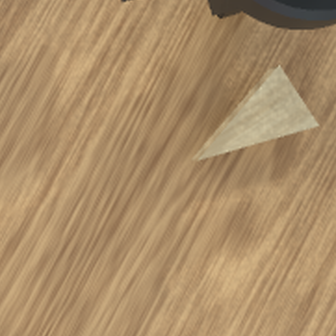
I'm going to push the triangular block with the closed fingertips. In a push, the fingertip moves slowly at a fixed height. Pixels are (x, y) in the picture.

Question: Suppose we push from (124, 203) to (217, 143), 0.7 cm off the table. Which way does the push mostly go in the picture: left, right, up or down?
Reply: right

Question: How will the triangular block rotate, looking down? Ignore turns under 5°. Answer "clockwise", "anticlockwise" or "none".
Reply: none
